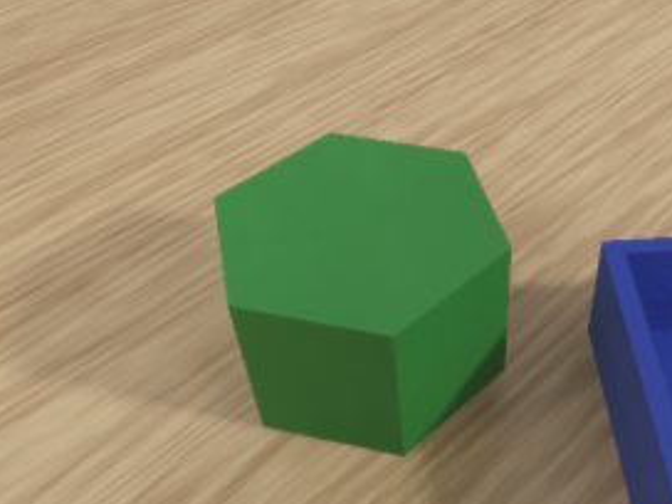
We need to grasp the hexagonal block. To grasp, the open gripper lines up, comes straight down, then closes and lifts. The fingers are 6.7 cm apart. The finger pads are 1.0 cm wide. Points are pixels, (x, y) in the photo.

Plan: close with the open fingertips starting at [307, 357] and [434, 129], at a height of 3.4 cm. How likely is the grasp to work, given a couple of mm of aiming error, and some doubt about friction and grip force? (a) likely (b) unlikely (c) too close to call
c
